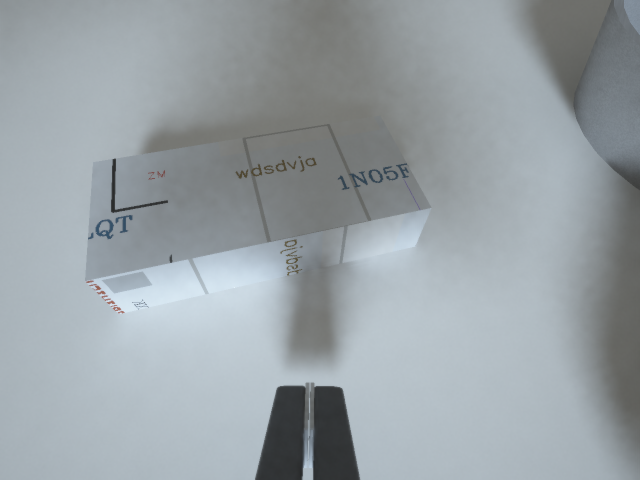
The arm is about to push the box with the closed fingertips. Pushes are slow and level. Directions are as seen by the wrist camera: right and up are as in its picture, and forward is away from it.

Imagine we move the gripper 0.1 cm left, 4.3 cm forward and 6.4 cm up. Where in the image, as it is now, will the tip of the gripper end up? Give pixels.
[308, 166]

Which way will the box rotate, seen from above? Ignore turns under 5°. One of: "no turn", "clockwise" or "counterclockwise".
counterclockwise

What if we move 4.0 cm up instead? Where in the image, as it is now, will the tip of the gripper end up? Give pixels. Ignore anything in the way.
[309, 230]
